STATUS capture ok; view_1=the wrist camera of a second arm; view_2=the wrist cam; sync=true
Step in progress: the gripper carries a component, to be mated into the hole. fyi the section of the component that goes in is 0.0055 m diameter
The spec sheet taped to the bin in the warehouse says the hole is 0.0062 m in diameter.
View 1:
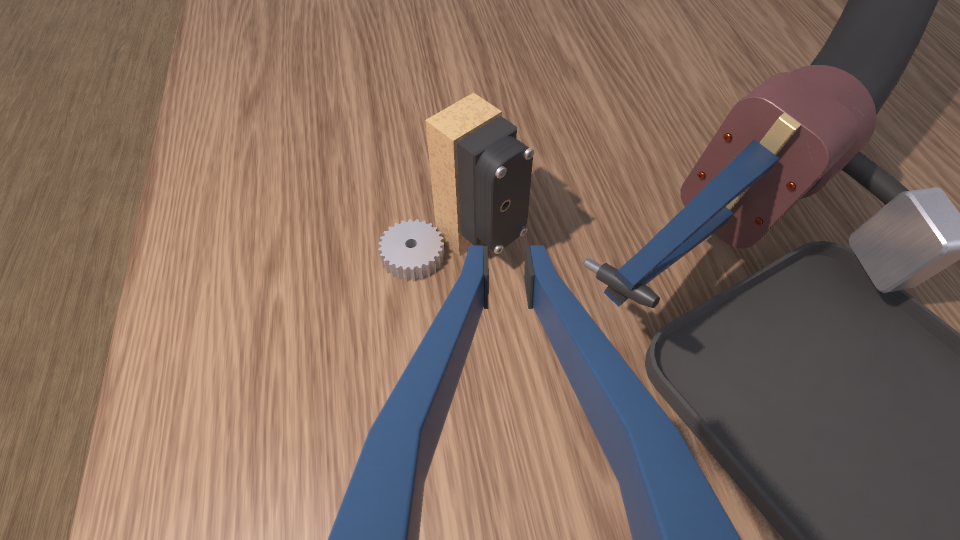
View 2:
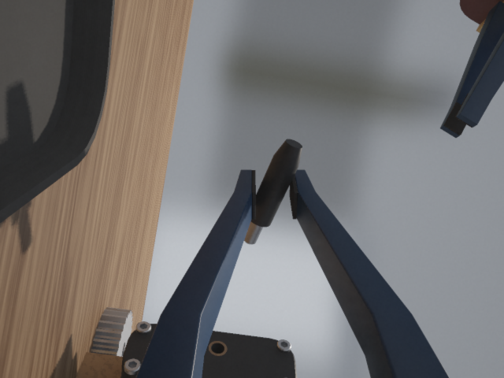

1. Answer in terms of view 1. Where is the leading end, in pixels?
[585, 261]
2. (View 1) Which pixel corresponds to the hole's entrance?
[505, 205]
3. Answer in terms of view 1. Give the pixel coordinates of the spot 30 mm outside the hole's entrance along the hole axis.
[542, 234]
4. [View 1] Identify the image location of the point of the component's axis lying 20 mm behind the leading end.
[616, 279]
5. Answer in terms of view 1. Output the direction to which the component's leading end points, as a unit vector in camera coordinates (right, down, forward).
[-0.67, -0.46, 0.59]
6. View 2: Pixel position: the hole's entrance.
[217, 348]
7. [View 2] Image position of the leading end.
[248, 241]
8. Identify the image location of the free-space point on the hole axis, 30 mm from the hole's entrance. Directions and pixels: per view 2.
[227, 298]
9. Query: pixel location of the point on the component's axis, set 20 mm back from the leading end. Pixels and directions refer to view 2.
[268, 199]
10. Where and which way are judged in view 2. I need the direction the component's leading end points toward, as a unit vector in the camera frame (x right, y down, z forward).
[-0.36, 0.81, 0.46]
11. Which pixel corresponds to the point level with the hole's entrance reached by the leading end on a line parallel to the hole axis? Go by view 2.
[226, 349]
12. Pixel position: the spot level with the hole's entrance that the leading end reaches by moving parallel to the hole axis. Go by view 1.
[505, 200]
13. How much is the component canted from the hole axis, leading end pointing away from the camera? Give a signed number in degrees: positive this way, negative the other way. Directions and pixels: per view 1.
9
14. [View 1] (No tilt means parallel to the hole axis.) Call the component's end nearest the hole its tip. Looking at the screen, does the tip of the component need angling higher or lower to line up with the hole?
Higher
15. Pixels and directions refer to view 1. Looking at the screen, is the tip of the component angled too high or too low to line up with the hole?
Too low
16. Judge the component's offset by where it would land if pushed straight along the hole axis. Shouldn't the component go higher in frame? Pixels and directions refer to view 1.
No
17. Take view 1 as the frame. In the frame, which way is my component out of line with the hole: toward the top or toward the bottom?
top
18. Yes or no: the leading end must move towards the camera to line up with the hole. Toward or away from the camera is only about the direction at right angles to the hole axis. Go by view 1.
No
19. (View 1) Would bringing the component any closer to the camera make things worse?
Yes
